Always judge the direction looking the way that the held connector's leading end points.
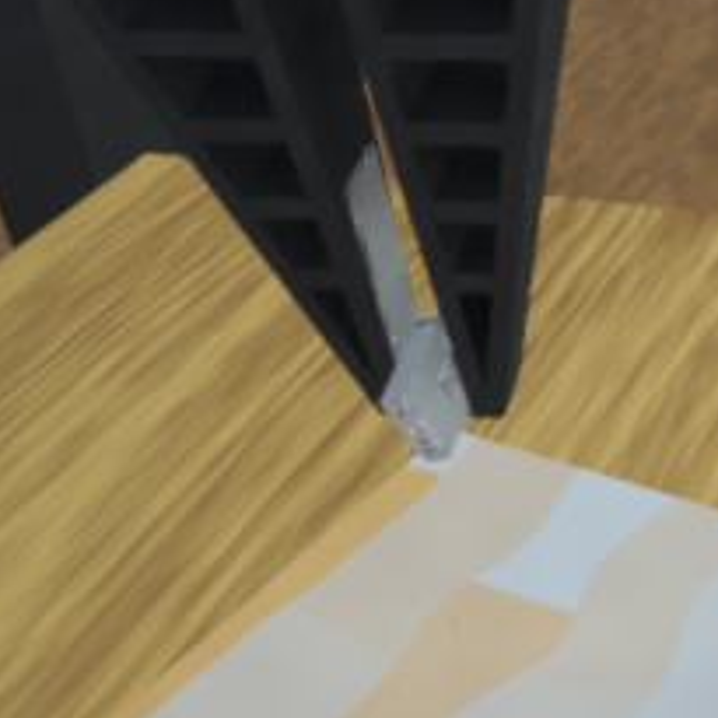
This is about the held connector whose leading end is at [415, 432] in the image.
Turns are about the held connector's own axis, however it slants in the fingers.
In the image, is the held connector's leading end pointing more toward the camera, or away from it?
toward
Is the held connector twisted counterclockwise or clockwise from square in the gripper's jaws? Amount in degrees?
clockwise, 20°
